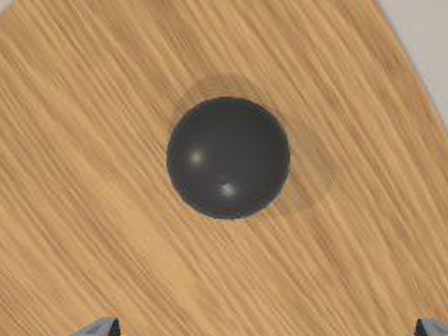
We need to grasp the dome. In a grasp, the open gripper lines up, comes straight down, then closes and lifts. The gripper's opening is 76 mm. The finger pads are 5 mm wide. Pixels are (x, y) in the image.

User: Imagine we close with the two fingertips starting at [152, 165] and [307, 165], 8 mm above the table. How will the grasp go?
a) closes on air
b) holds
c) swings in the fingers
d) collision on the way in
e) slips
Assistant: b
